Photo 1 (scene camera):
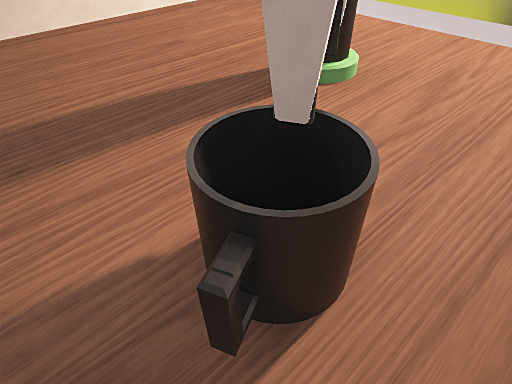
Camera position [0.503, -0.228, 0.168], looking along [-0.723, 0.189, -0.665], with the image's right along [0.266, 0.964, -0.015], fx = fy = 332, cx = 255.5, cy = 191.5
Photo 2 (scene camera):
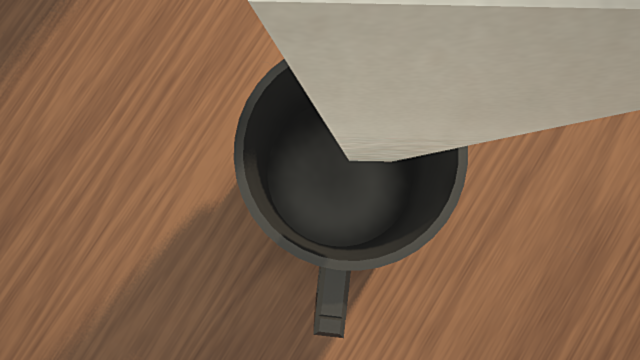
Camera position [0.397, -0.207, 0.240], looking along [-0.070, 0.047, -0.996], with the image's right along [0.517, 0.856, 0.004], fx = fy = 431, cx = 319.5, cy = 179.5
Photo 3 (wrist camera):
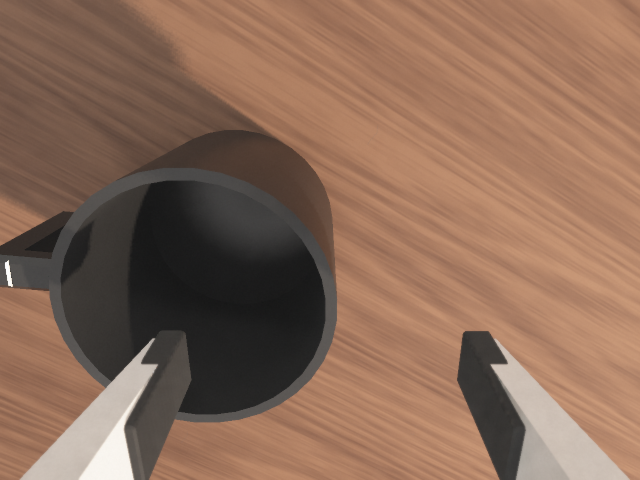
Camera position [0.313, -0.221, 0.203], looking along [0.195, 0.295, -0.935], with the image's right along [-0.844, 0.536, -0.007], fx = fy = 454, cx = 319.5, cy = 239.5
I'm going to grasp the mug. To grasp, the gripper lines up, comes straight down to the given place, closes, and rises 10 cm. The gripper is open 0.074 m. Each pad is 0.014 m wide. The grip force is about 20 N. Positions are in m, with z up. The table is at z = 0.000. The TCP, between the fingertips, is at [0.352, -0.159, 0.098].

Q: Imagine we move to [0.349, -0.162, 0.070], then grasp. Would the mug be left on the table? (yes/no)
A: no

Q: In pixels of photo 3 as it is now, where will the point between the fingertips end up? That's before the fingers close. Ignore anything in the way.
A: [325, 296]

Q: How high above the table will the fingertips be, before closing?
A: 0.070 m
